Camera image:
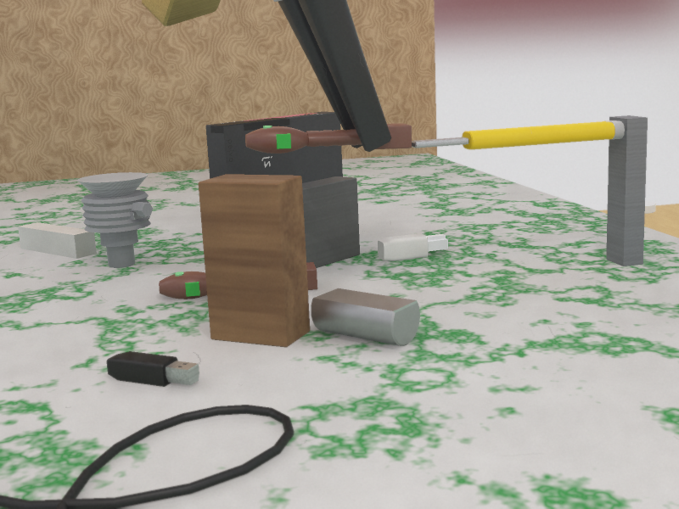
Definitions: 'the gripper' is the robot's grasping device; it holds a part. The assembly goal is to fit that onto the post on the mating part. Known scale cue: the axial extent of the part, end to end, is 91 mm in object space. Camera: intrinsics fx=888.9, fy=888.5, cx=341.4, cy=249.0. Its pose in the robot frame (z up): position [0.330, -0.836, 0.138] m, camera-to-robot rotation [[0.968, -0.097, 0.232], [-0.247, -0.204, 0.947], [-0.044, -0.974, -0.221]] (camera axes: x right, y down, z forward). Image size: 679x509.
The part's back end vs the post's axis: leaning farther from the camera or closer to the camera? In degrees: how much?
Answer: Farther, 3 degrees

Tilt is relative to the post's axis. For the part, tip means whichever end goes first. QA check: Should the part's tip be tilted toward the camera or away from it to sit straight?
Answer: The tip should be tilted 3° away from the camera.

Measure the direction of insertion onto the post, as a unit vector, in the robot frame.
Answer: [1.00, 0.00, 0.00]

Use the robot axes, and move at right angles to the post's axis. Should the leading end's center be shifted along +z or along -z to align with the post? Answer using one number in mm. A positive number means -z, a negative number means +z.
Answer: 5

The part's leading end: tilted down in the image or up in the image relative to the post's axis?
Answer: Down

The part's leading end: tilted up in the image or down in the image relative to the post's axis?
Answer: Down

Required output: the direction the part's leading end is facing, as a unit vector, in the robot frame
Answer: [1.00, -0.05, -0.03]

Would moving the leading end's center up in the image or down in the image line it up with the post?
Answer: Down

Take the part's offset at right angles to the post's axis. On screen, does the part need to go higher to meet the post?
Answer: No

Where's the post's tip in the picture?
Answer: [412, 144]

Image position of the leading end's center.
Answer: [407, 135]

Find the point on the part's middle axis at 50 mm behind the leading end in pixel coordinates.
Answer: [320, 138]

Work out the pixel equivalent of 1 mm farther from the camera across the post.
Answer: 0.6

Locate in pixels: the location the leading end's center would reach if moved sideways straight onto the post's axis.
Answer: [407, 144]

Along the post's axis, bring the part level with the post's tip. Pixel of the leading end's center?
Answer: [412, 135]

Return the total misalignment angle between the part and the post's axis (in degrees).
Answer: 3 degrees
